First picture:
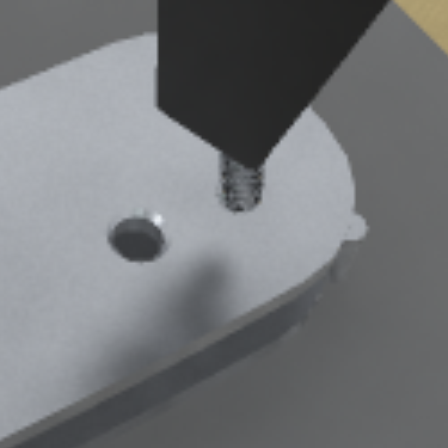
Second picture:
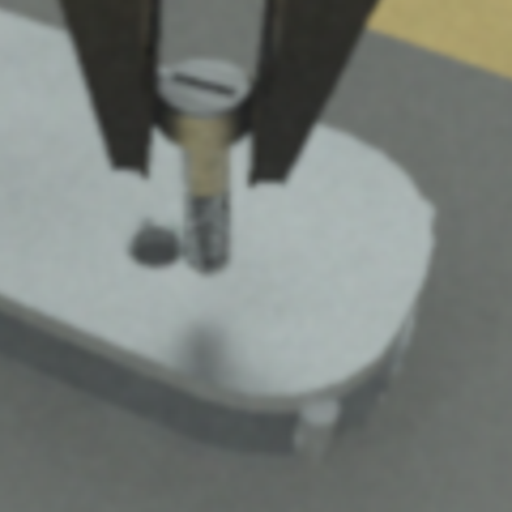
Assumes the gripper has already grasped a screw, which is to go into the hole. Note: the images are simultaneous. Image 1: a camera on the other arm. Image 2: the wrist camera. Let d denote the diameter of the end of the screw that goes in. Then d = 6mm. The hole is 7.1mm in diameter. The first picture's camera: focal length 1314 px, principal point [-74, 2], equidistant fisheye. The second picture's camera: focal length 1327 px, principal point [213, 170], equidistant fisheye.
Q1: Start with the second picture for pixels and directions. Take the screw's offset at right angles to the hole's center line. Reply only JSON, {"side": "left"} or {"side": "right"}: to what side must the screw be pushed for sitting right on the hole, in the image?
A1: {"side": "left"}
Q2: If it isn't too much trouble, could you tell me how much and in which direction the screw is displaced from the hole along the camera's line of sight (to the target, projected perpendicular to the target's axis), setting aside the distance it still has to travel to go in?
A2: 9.9 mm toward the camera
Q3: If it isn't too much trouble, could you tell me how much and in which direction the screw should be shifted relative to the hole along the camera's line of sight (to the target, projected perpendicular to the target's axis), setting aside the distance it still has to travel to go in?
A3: 9.9 mm away from the camera
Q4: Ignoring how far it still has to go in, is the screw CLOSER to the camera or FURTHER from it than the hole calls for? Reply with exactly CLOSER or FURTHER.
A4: CLOSER
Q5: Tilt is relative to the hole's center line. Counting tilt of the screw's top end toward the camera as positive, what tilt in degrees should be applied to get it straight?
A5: 8.3°
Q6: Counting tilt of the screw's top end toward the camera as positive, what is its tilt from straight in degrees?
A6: -8.3°
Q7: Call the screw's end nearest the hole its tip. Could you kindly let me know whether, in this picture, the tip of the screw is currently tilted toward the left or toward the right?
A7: The tip is tilted toward the right.
